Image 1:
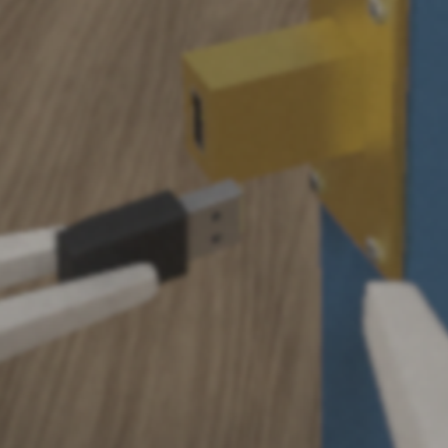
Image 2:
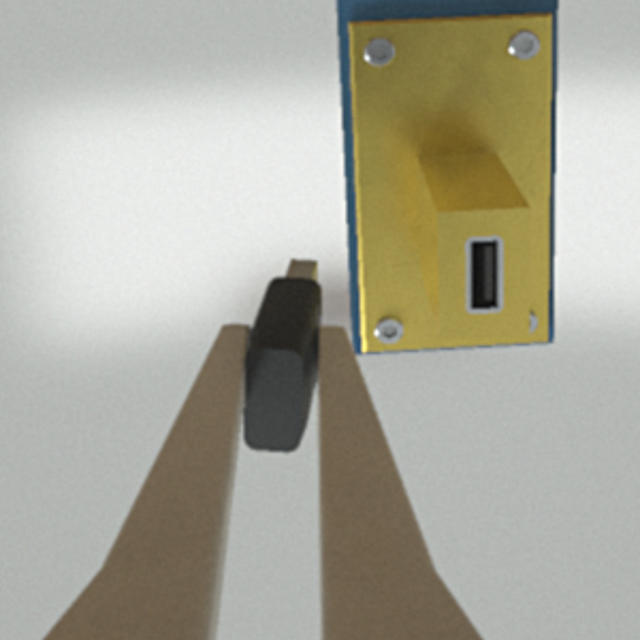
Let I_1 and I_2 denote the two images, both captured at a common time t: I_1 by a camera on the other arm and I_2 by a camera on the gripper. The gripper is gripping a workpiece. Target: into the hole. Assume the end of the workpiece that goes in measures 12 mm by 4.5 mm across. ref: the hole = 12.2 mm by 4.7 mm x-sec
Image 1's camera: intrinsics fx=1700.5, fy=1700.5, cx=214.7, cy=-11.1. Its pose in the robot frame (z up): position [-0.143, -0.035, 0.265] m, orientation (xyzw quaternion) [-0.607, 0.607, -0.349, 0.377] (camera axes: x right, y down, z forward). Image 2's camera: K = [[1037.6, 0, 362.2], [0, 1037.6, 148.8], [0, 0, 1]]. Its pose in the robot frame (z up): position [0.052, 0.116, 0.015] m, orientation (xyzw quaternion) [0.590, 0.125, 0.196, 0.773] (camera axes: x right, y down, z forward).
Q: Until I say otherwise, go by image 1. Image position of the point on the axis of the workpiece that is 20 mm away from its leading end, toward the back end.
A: [139, 245]

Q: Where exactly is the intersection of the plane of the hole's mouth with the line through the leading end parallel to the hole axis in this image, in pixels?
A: [260, 204]

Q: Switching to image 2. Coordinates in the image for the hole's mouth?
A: [484, 275]

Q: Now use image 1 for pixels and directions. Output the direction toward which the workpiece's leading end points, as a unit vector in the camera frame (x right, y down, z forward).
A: [0.87, -0.26, 0.41]

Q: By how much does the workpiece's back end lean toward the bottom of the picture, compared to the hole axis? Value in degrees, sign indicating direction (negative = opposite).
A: 3.8

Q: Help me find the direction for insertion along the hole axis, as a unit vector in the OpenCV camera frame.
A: [0.92, -0.21, 0.33]

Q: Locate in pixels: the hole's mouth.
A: [198, 121]

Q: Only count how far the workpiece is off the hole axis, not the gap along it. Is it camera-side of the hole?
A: Yes.

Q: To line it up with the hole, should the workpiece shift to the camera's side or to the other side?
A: the other side

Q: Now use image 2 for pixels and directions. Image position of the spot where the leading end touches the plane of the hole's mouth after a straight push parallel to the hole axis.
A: [303, 281]

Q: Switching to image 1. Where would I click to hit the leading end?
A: [237, 210]

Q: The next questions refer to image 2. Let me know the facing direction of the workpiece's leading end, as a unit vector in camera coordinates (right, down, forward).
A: [0.06, -0.27, 0.96]

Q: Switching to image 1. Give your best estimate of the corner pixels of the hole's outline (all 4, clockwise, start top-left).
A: [192, 89], [201, 100], [204, 153], [195, 141]

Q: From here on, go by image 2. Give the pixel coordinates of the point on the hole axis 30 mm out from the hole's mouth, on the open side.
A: [519, 358]

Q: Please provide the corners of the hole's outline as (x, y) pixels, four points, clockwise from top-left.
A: [469, 241], [498, 240], [498, 308], [470, 309]

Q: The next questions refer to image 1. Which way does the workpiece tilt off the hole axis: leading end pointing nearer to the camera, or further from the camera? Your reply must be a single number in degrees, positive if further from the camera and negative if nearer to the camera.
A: 4.8

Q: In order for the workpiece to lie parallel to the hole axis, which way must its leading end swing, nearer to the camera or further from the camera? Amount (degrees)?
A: 4.8 deg nearer

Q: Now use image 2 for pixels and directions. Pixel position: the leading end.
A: [303, 293]

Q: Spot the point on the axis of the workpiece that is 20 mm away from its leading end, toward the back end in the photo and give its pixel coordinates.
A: [287, 349]

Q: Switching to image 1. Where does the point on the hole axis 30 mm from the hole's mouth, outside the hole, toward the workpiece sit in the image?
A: [54, 158]
